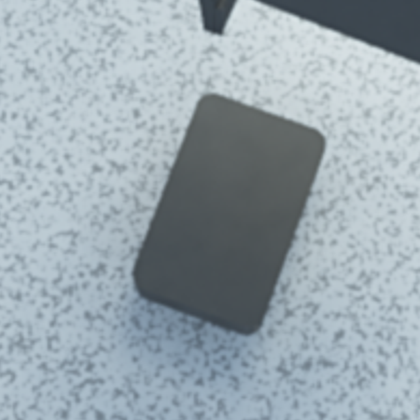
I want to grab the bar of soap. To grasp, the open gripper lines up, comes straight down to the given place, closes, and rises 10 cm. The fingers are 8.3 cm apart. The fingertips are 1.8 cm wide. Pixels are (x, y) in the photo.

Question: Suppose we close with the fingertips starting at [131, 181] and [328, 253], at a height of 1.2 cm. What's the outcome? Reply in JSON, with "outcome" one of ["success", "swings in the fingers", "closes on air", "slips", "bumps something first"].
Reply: {"outcome": "success"}
